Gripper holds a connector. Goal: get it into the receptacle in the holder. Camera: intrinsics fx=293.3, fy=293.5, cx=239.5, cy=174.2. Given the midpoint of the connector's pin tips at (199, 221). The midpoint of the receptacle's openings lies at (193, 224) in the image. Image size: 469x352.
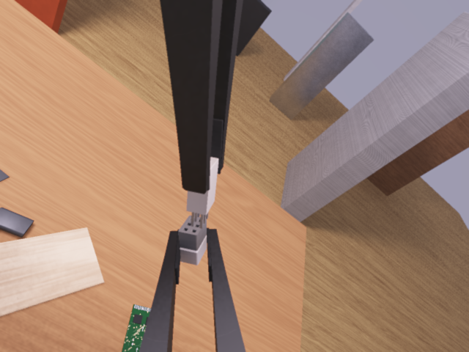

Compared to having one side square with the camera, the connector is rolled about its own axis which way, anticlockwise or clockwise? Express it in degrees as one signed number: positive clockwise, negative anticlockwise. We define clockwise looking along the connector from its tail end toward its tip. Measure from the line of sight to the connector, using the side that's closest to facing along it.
16
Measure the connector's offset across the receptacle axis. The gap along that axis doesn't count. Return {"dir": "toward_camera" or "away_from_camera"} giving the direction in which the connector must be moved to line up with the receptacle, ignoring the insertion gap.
{"dir": "away_from_camera"}
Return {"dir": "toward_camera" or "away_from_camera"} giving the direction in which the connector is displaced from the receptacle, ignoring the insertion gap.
{"dir": "toward_camera"}
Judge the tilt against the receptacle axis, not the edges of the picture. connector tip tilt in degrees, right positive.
-5
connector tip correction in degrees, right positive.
5
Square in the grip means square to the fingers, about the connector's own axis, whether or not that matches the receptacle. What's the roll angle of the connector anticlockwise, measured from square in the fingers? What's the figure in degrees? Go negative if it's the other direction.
3
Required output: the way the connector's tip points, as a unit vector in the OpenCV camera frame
[-0.12, 0.90, 0.41]
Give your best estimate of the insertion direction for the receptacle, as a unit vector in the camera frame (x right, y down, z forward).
[-0.05, 0.89, 0.46]
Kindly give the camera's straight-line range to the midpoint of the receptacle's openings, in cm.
17.6 cm
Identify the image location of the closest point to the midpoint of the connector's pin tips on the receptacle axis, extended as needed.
(192, 220)
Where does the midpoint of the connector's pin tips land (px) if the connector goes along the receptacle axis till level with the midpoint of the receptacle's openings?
(199, 226)
